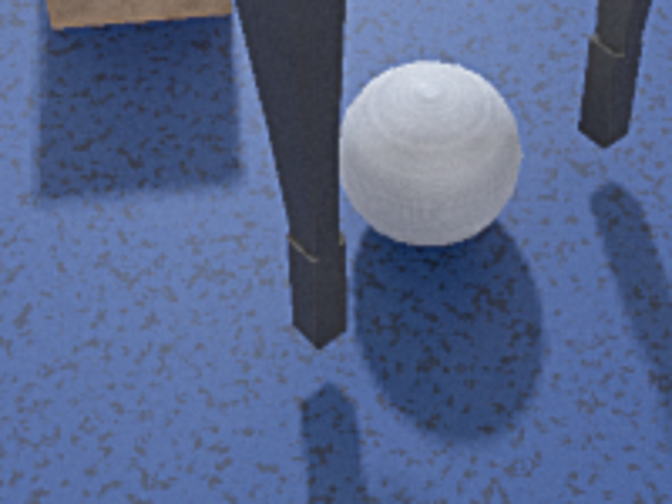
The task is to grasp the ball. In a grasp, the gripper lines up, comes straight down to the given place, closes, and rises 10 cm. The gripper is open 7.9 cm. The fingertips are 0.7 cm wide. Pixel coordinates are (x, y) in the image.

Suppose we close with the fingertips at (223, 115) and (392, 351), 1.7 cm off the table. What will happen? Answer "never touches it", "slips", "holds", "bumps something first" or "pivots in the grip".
never touches it
